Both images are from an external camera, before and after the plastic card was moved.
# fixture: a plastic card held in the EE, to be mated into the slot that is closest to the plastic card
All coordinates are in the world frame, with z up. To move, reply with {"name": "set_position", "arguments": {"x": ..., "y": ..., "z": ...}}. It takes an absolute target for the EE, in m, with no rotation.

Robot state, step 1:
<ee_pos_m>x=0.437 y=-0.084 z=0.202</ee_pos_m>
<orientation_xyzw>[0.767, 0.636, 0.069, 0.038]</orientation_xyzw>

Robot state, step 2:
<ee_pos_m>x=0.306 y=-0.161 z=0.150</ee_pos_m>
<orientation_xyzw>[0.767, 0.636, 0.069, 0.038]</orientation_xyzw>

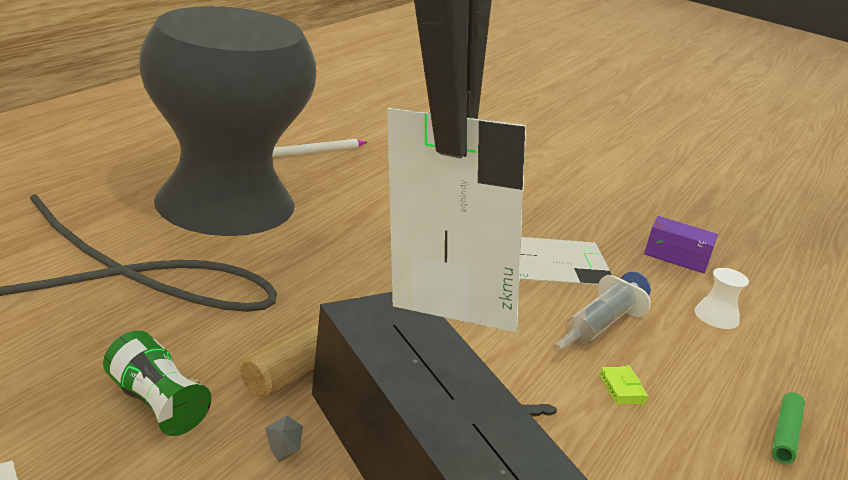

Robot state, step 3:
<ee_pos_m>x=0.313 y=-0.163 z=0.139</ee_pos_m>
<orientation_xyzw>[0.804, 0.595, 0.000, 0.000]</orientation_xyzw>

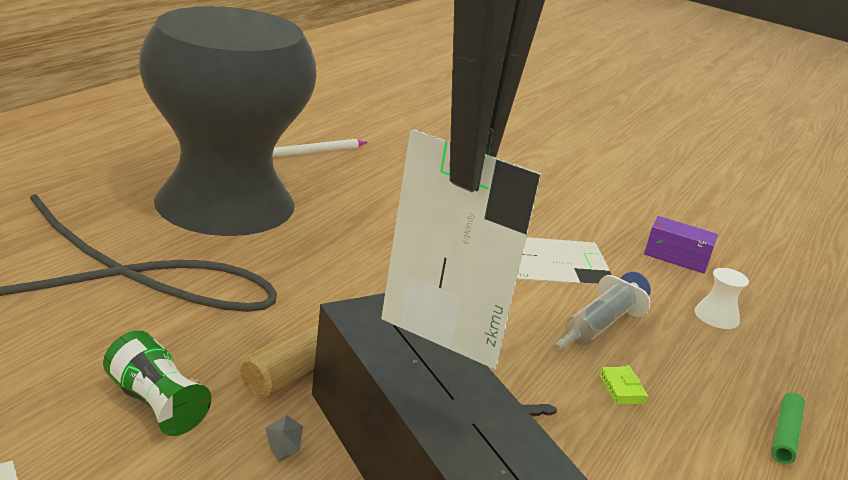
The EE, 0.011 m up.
{"name": "set_position", "arguments": {"x": 0.313, "y": -0.163, "z": 0.150}}
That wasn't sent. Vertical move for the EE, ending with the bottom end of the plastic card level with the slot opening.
{"name": "set_position", "arguments": {"x": 0.313, "y": -0.163, "z": 0.124}}
